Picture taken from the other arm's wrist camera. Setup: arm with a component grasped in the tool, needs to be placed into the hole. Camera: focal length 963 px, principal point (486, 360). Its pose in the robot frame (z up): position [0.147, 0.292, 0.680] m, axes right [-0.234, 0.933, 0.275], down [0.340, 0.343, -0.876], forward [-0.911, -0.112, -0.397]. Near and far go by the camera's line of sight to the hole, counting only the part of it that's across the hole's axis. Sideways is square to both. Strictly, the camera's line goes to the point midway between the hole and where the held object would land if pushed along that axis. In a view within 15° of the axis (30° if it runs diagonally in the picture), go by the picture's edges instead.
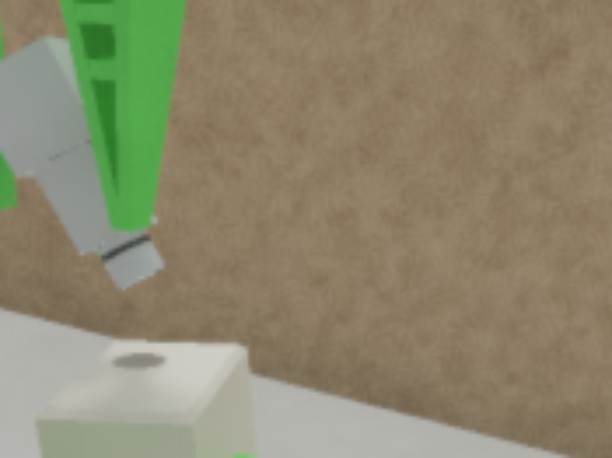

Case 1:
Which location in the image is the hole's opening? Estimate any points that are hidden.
(139, 360)

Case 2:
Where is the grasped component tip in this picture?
(142, 278)

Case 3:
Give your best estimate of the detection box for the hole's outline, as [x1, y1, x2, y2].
[111, 353, 166, 368]

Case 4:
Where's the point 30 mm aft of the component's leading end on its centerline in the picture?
(45, 107)

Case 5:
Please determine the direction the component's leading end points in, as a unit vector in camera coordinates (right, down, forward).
[0.44, 0.88, 0.17]

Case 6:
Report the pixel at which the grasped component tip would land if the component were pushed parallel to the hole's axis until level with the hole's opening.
(152, 357)

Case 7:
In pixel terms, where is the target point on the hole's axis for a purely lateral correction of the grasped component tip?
(128, 281)

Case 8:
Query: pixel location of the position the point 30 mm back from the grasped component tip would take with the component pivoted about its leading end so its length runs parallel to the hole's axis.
(117, 87)

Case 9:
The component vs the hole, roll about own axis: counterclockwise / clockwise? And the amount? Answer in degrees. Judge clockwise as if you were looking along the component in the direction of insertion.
Can't tell exactly from this view: probably between 5° clockwise and 25° counterclockwise. I'd look again from closer, or from another side.

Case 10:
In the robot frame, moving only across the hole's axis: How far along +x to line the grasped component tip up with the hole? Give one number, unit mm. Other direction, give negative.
2

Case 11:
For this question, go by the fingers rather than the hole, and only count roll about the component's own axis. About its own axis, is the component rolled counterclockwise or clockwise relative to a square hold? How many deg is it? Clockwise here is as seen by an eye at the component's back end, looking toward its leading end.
Can't tell exactly from this view: probably between 8° counterclockwise and 38° counterclockwise. A closer look or another angle would help.

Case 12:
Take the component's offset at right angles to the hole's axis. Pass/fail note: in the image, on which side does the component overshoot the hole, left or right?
Right

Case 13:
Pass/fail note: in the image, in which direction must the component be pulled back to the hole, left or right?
Left

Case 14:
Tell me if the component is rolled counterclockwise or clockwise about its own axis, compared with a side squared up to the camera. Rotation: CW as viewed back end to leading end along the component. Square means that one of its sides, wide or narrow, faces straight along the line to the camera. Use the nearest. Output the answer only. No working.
Clockwise

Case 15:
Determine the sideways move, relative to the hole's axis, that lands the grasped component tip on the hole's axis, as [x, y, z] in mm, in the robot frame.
[2.0, -1.1, -0.4]

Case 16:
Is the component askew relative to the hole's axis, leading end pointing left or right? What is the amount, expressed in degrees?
Right, 21°

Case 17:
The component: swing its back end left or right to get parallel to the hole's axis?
Right

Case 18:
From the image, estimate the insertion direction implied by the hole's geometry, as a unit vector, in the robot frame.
[-0.04, 0.26, -0.97]

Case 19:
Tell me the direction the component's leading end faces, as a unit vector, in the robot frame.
[0.04, 0.70, -0.72]

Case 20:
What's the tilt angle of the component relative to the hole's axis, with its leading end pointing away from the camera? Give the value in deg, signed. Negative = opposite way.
-21

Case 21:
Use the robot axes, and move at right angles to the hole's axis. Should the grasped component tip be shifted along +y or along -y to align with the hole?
-y
